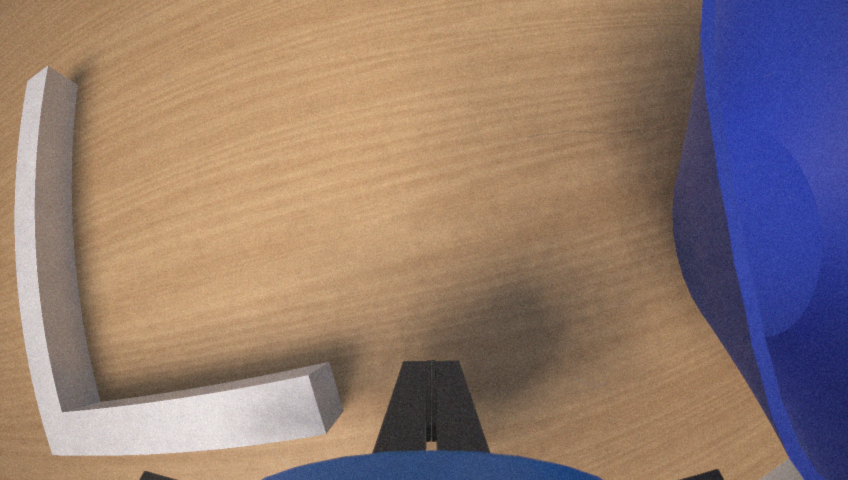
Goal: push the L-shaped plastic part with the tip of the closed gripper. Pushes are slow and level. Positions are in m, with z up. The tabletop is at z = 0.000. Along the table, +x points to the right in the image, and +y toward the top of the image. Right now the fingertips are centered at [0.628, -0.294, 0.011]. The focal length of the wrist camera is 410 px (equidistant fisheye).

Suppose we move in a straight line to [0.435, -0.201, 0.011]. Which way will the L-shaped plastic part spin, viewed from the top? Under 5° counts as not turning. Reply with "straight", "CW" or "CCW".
CCW
